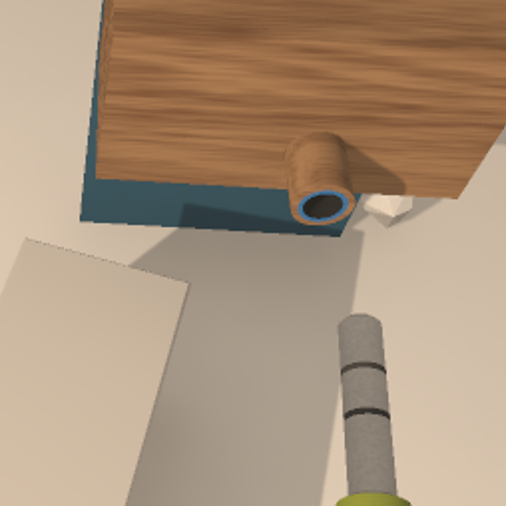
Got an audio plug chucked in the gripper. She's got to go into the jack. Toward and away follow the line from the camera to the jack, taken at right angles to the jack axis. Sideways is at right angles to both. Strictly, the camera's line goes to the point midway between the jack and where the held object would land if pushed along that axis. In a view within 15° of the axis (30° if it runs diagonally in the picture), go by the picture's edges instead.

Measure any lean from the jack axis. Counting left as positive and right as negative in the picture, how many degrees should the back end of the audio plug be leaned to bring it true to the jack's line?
-4°
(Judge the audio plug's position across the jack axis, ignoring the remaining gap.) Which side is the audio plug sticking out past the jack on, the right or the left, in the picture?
right
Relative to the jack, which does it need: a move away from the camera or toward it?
away
